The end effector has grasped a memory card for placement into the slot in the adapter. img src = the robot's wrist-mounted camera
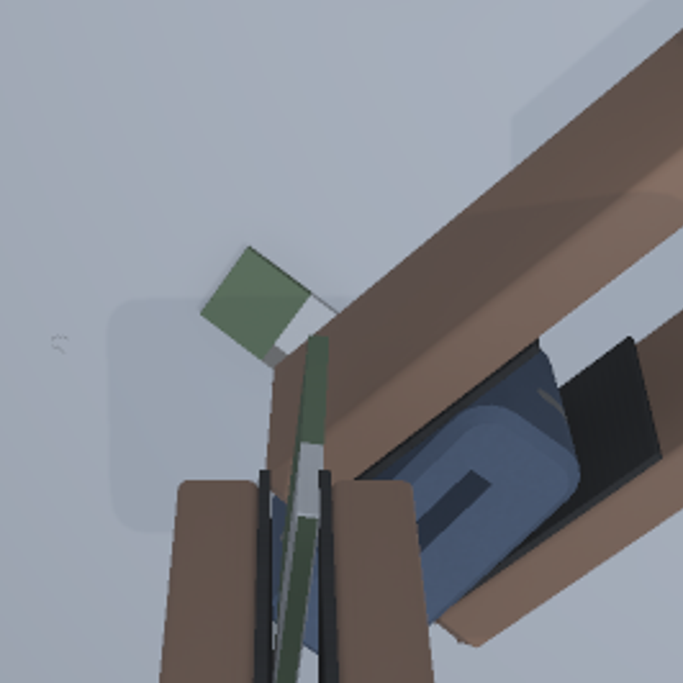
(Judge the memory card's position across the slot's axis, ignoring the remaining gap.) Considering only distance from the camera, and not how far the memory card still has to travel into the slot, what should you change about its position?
Move it farther from the camera
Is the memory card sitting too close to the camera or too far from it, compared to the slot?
Too close
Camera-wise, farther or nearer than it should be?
Nearer
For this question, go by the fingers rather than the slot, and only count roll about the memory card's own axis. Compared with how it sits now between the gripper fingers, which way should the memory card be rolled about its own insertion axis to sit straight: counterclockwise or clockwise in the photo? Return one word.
counterclockwise
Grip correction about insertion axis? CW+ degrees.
-6.5°
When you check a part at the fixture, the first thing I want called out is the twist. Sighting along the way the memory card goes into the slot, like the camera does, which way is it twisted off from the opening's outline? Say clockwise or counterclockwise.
counterclockwise
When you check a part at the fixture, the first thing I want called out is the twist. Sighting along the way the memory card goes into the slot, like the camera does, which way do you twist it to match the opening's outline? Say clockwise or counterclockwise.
clockwise
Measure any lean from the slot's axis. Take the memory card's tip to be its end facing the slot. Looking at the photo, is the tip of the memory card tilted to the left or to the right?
To the right.
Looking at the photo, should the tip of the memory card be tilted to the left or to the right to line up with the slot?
To the left.
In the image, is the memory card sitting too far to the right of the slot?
No
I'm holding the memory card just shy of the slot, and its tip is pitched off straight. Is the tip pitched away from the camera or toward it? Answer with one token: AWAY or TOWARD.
AWAY
